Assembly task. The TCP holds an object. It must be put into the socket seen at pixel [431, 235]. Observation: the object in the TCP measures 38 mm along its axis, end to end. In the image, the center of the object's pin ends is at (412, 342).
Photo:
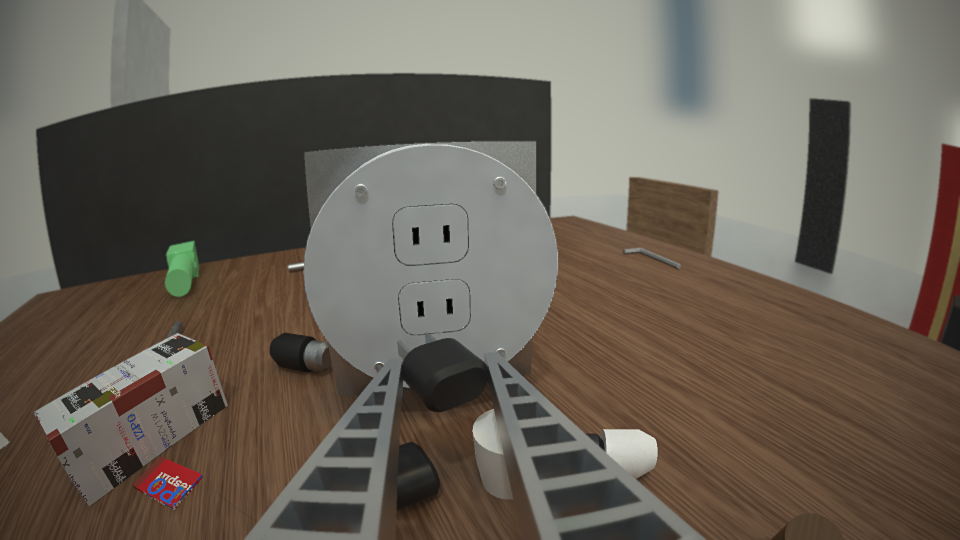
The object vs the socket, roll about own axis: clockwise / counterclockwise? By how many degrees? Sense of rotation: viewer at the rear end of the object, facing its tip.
0°

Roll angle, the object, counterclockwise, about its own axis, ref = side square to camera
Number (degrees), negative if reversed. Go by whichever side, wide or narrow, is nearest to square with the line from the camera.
-34

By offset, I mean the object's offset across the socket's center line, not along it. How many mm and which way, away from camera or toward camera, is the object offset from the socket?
39 mm away from the camera.

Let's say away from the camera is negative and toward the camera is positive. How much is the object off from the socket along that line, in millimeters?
-39 mm

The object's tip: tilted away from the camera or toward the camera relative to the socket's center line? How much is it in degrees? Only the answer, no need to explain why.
toward, 6°

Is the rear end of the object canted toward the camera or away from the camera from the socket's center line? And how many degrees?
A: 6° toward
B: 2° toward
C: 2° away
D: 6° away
D

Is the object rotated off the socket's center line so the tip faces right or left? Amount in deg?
left, 20°

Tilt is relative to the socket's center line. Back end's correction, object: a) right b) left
b

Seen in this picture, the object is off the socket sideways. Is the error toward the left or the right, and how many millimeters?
Toward the left, 18 mm

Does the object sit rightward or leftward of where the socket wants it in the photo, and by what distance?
Leftward, 18 mm
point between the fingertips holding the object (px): (443, 362)
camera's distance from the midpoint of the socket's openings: 16.9 cm

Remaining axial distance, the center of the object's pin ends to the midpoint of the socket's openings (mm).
Unclear from nearly end-on: roughly 6 to 24 mm. A look from the side would settle it.
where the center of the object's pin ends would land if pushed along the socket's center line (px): (410, 330)
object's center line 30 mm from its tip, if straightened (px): (419, 382)
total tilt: 21°
